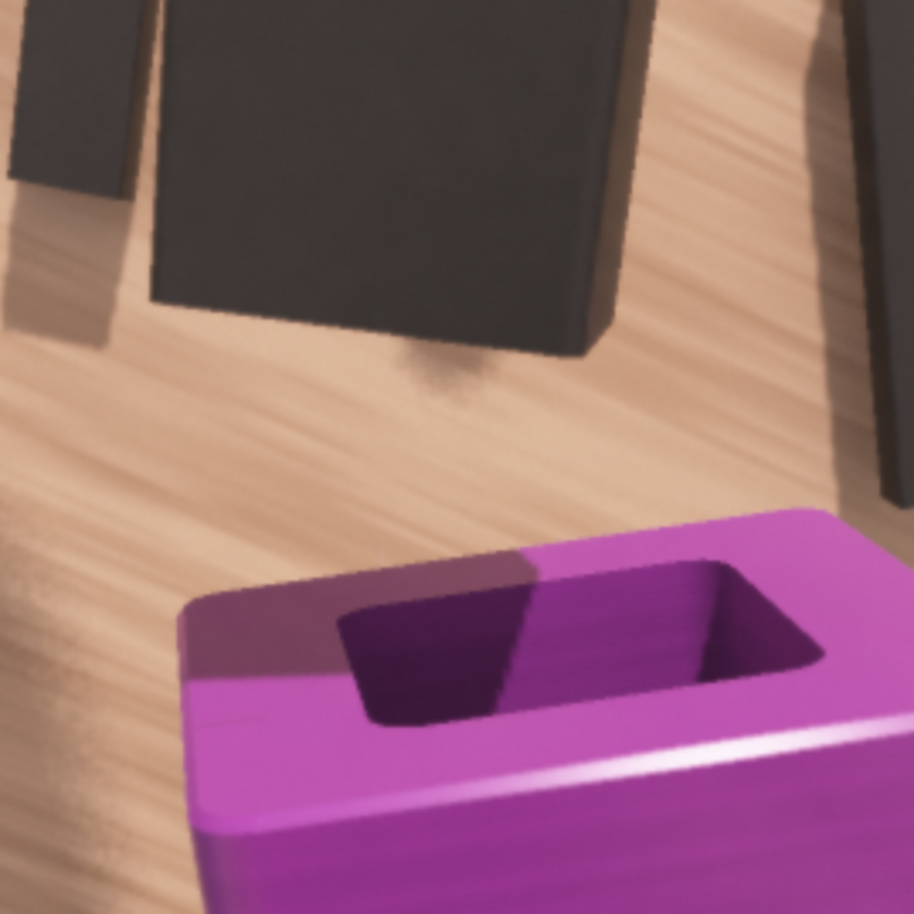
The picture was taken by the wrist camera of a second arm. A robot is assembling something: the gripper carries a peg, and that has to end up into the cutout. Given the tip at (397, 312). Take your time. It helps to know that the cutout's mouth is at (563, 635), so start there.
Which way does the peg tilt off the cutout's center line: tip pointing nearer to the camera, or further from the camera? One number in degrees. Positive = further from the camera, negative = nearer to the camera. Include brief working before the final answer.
If it were straight, the peg would be seen about 83° from end-on
It's seen about 84° from end-on
Its rear end leans 84 - 83 = 1° further from the camera, so its tip points nearer to the camera
So: -1
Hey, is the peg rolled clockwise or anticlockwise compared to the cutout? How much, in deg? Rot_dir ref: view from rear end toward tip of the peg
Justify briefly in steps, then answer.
Across its tip, its midline runs from (199, 286) to (600, 338)
Matched to the cutout, that would run from (192, 291) to (596, 332)
So it's rolled about 16° clockwise
So: clockwise, 16°
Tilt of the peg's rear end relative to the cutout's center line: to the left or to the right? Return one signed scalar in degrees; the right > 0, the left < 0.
13
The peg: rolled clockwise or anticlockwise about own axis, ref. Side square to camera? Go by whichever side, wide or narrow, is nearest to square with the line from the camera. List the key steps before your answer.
Across its tip, its midline runs from (199, 286) to (600, 338)
Square to the camera, that would run from (193, 288) to (600, 335)
So it's rolled about 9° clockwise
So: clockwise
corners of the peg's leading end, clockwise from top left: (141, 302), (247, 272), (615, 320), (581, 360)
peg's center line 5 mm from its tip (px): (413, 153)
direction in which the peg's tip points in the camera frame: [-0.11, 0.91, 0.39]
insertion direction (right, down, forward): [0.11, 0.90, 0.42]
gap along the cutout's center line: 12.0 mm
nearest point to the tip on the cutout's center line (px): (532, 293)
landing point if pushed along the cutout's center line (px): (438, 654)
